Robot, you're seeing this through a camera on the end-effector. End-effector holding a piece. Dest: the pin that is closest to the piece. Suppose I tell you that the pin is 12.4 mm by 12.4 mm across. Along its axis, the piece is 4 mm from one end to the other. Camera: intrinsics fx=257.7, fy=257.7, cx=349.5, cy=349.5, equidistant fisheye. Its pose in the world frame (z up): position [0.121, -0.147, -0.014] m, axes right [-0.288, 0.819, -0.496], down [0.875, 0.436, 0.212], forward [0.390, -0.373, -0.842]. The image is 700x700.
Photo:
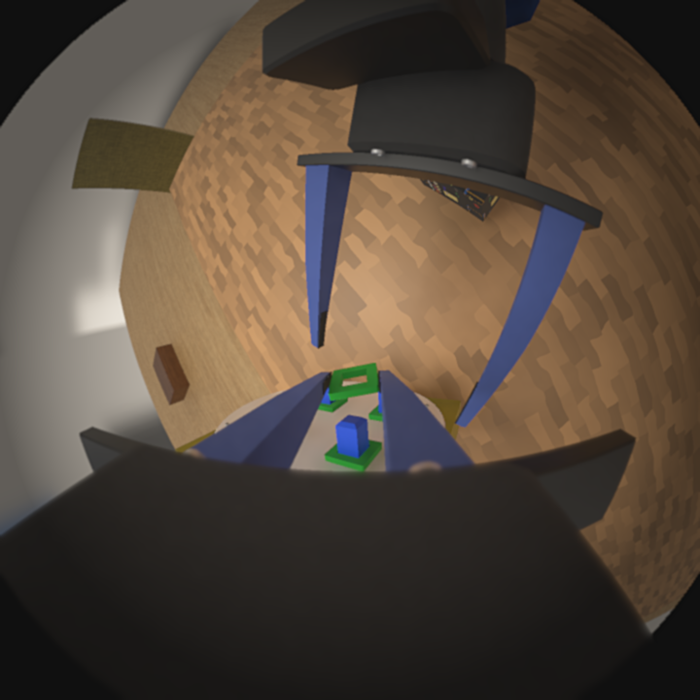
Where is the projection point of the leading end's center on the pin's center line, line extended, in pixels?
x=348, y=387
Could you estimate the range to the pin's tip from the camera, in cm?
13.5 cm
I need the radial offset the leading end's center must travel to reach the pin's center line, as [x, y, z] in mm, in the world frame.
[0.4, -0.8, 5.4]
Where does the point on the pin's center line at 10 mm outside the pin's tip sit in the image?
x=349, y=401
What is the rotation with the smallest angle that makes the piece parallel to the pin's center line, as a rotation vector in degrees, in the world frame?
[6, -13, -3]
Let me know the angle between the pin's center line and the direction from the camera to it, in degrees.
63 degrees
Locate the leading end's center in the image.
x=355, y=384
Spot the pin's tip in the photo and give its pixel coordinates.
x=351, y=419
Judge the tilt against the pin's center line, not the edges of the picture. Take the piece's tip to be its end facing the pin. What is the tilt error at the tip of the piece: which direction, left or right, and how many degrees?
Right, 10°
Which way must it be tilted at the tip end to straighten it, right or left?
left
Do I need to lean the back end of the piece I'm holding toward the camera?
No.
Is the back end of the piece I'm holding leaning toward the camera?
Yes.
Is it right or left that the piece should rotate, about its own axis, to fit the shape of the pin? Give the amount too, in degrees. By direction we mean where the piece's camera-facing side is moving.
Left, 25 degrees
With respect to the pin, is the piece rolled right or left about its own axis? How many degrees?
Right, 25 degrees
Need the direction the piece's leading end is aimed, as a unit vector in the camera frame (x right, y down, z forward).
[0.24, 0.89, 0.38]
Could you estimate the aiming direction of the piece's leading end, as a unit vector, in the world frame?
[0.86, 0.44, -0.25]
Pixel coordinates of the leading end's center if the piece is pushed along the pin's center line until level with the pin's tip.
x=357, y=414
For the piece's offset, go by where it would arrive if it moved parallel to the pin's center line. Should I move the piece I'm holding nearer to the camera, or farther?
I should move it nearer.
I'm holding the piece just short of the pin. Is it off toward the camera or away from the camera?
It's off away from the camera.
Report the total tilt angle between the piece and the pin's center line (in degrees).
15 degrees
